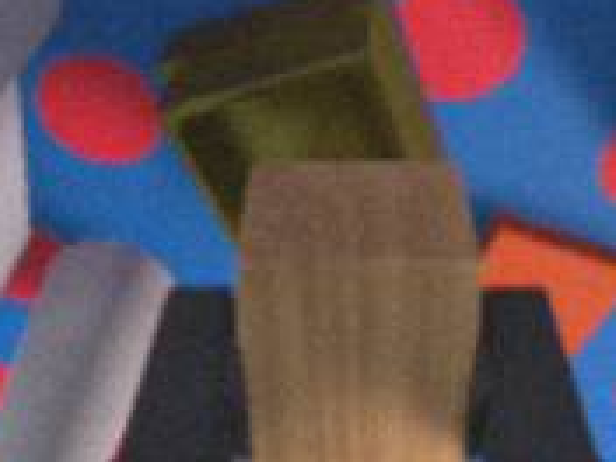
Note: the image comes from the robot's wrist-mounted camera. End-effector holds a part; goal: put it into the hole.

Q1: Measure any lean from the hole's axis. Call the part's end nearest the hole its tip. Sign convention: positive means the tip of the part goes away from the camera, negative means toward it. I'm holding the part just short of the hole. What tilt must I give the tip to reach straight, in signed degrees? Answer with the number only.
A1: -5.2

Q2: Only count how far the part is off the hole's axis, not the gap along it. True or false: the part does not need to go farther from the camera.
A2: True

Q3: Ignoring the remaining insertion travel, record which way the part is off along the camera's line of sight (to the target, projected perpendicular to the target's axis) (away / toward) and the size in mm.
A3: Away, 1.1 mm

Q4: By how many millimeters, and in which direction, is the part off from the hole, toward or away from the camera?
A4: 1.1 mm away from the camera

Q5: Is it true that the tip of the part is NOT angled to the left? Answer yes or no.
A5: no

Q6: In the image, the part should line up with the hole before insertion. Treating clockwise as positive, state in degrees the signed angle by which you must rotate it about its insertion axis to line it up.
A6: -19.2°

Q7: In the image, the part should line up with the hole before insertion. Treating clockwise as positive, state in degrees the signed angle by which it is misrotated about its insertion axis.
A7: +19.2°

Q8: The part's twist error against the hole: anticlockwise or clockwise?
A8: The twist error is clockwise.

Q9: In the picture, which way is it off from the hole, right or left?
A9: right
